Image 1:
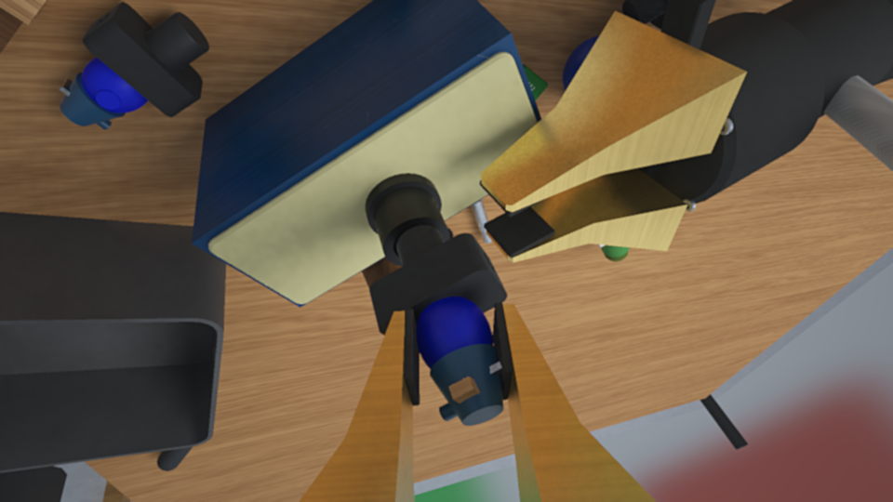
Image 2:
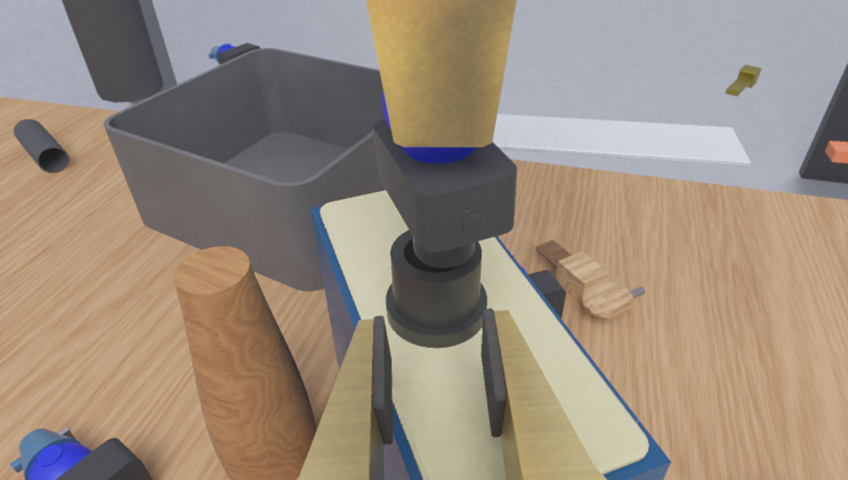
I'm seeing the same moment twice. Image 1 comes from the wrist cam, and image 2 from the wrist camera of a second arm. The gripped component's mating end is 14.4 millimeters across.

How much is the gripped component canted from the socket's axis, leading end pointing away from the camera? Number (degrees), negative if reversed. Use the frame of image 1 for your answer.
-2

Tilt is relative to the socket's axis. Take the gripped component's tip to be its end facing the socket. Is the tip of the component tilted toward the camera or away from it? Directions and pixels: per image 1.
toward

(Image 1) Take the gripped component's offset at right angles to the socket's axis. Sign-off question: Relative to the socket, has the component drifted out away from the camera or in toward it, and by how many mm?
In toward the camera, 1.9 mm

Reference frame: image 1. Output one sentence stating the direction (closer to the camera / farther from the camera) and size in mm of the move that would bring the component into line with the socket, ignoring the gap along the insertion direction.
Move it 1.9 mm farther from the camera.
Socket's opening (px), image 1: (416, 243)
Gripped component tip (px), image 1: (418, 241)
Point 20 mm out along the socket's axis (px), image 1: (434, 291)
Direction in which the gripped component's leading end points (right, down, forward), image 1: [-0.30, -0.73, 0.61]
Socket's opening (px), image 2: (436, 251)
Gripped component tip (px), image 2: (444, 248)
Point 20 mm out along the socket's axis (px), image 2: (435, 179)
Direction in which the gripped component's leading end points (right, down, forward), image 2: [0.05, 0.78, 0.62]
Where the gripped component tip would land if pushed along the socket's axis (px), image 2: (444, 252)
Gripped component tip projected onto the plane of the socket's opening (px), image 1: (417, 238)

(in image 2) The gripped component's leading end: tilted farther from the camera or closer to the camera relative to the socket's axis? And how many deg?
0°
